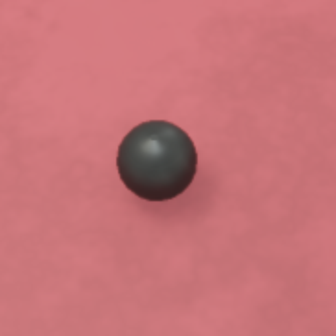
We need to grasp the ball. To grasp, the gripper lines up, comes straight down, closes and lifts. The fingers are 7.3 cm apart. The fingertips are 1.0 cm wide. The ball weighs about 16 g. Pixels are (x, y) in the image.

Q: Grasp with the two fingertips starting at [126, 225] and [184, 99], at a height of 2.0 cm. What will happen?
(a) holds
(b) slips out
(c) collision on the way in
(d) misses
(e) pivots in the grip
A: a
